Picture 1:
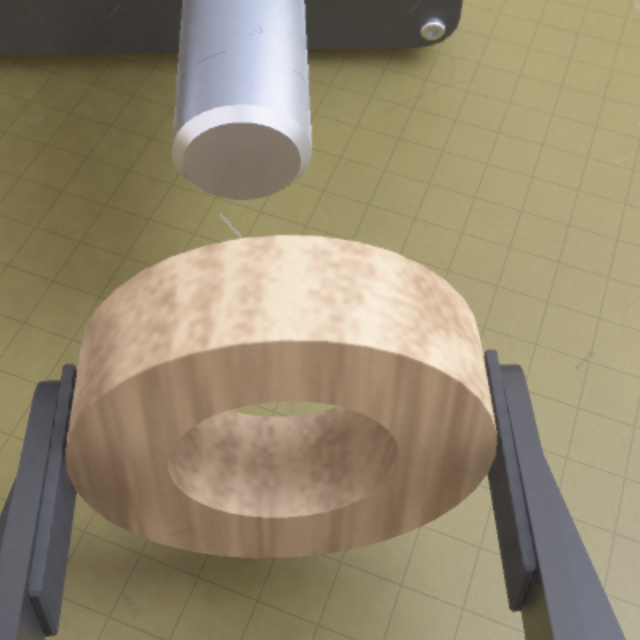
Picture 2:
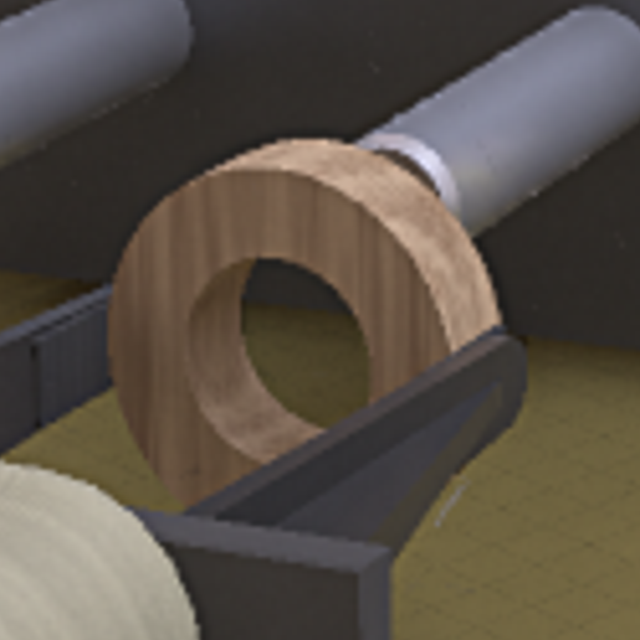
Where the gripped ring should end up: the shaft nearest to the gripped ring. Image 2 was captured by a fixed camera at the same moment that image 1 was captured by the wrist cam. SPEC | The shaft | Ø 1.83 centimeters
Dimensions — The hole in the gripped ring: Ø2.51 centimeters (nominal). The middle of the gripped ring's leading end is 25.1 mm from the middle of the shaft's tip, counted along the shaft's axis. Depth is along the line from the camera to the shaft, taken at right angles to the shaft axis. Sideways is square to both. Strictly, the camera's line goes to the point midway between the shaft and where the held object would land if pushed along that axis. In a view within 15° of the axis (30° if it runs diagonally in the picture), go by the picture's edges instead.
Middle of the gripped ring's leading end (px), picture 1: (283, 360)
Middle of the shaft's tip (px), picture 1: (242, 162)
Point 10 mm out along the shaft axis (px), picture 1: (241, 223)
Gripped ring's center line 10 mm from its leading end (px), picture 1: (284, 438)
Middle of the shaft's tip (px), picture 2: (390, 206)
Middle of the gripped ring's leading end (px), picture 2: (330, 329)
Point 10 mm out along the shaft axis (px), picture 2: (352, 230)
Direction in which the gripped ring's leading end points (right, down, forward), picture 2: [0.38, -0.10, 0.92]
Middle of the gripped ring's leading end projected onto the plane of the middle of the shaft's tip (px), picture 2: (425, 263)
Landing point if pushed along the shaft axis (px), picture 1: (279, 195)

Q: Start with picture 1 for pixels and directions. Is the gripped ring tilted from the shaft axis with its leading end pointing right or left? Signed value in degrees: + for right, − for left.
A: 0.4
